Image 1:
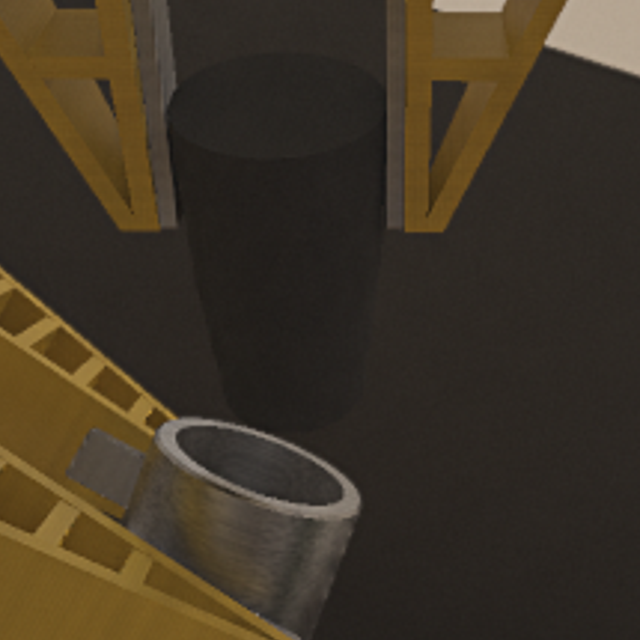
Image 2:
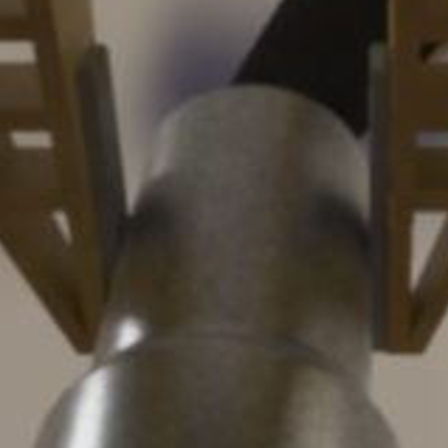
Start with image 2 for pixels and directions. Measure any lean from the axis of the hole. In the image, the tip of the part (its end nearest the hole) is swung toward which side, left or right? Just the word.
left
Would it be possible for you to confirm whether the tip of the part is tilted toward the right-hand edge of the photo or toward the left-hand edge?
It is tilted toward the left-hand edge.
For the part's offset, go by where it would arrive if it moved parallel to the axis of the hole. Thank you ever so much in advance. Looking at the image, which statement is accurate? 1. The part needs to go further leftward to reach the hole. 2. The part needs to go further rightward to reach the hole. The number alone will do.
1
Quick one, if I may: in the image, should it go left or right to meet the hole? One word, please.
left
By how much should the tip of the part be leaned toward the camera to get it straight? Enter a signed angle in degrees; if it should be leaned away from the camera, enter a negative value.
26°
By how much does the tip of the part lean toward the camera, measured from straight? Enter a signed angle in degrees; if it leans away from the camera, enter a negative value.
-26°
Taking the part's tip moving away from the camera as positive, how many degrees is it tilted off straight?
26°
